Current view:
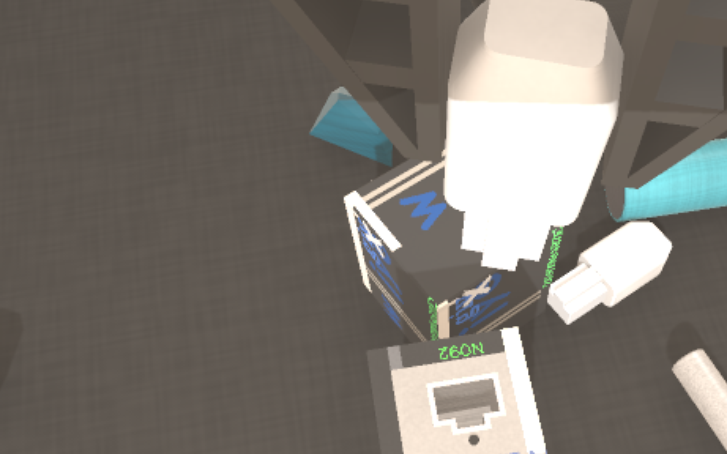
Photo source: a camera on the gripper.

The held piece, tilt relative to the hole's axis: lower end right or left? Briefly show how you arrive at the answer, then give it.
Lower end at (502, 235)
30 mm back along its center line: (530, 105)
If it were straight, that would be at (517, 79)
The difference has a component of 14.1 px right
At about 9.06 px/mm, that's 14.1 / 9.06 = 1.6 mm
Its rear end leans asin(1.6 / 30) = 3° that way, so its lower end points left
Answer: Left
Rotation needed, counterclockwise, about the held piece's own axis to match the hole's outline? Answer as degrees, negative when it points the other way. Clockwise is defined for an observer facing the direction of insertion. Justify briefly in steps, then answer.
Across its lower end, its midline runs from (464, 229) to (541, 242)
Matched to the hole, that would run from (464, 240) to (540, 230)
So it's rolled about 18° clockwise
Answer: +18
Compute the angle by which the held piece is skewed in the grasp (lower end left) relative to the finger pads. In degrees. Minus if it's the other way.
+3
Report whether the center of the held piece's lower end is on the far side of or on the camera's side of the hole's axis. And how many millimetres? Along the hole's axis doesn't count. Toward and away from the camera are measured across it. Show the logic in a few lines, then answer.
Lower end at (502, 235), hole at (465, 399)
Gap along the axis ≈ 39.8 mm
Pushed straight in, it lands at (492, 351)
Its miss has a component of 49.8 px away from the camera
Scale that way ≈ 4.64 px/mm
Offset = 49.8 / 4.64 = 10.7 mm
Answer: Far side, 10.7 mm
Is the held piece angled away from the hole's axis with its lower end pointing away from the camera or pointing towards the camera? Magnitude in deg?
Away, 6°
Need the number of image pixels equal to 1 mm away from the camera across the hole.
4.8
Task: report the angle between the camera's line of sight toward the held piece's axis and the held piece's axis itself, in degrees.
28°
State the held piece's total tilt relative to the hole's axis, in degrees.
7°
